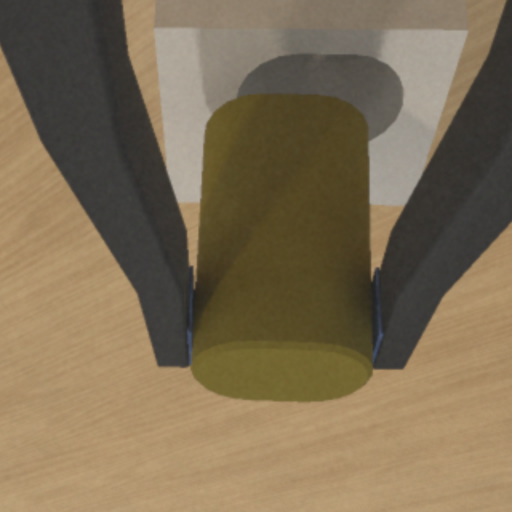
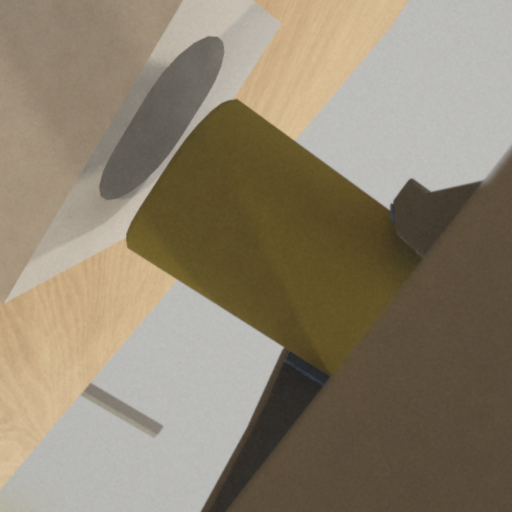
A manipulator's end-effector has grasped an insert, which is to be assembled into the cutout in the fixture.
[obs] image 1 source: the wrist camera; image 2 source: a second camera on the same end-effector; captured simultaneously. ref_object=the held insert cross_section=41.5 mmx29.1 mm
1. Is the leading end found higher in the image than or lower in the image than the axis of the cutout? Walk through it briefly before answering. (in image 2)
Leading end at (181, 171), cutout at (165, 120)
Gap along the axis ≈ 7.8 mm
Pushed straight in, it lands at (151, 150)
Its miss has a component of 32.8 px down in the image
Scale that way ≈ 4.61 px/mm
Offset = 32.8 / 4.61 = 7.1 mm
=> Lower
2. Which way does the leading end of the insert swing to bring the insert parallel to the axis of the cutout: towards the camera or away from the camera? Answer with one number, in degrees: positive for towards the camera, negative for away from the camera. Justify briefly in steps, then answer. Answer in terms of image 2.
Leading end at (181, 171)
50 mm back along its center line: (360, 292)
If it were straight, that would be at (361, 293)
The difference has a component of 1.7 px away from the camera
At about 0.88 px/mm, that's 1.7 / 0.88 = 1.9 mm
Its tail end leans asin(1.9 / 50) = 2° that way, so its leading end points towards the camera
=> -2
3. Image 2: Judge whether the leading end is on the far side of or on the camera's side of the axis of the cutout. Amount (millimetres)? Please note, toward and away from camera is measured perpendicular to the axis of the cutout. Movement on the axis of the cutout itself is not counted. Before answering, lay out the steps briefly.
Image 2: leading end at (181, 171), cutout at (165, 120)
Image 1: leading end at (285, 134), cutout at (319, 104)
Let g be the gap along the axis, d the offset away from image 2's camera, and s the offset downward in image 2
s ≈ 7.1 mm
In image 2 it looks 8.8 mm out along the axis: 0.95 g + 0.31 d - 0.01 s = 8.8
In image 1 it looks -8.4 mm across the axis (right is positive): -0.43 d - 0.9 s = -8.4
Solving: g = 7.8 mm, d = 4.7 mm
=> 4.7 mm to the far side
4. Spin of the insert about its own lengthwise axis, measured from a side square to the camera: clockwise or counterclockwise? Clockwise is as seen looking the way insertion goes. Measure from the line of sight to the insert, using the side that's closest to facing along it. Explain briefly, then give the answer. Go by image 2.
Across its leading end, its midline runs from (138, 236) to (228, 101)
Square to the camera, that would run from (126, 241) to (233, 104)
So it's rolled about 20° counterclockwise
=> Counterclockwise
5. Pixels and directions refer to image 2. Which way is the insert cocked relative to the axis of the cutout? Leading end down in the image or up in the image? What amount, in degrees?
0°
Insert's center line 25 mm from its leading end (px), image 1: (284, 218)
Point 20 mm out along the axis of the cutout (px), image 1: (320, 167)
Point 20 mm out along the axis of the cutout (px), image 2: (244, 175)
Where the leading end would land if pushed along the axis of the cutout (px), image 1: (285, 110)
